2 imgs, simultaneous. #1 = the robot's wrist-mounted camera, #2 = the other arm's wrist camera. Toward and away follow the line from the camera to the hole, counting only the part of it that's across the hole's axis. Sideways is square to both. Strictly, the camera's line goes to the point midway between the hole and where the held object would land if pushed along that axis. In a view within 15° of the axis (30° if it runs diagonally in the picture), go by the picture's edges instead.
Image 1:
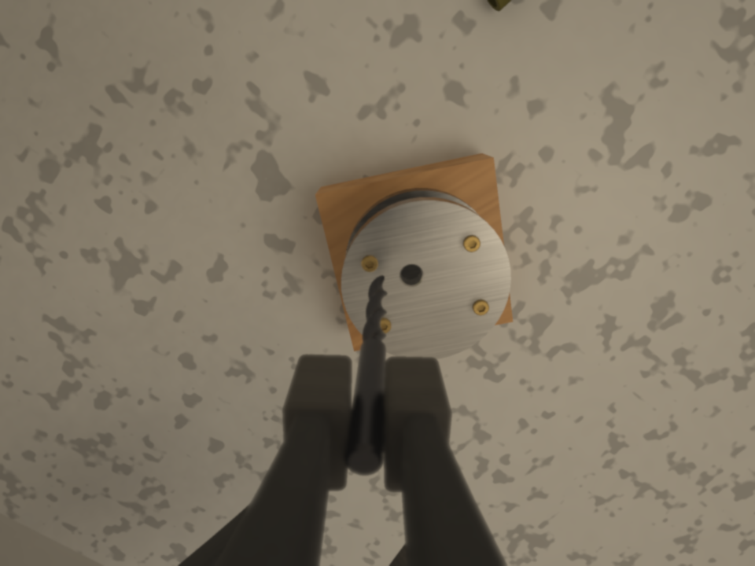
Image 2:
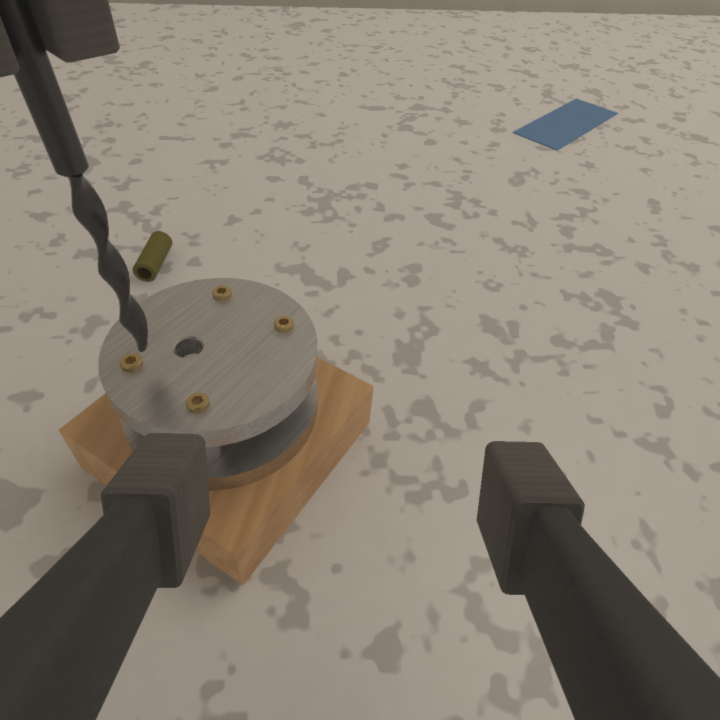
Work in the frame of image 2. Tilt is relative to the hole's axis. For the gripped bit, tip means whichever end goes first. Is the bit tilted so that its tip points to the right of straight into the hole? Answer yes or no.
yes
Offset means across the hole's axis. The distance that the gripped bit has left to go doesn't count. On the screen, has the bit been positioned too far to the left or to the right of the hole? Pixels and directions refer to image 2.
It has been positioned too far to the left.
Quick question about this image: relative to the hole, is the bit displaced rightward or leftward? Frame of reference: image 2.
It's displaced leftward.
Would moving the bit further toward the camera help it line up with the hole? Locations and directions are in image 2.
No
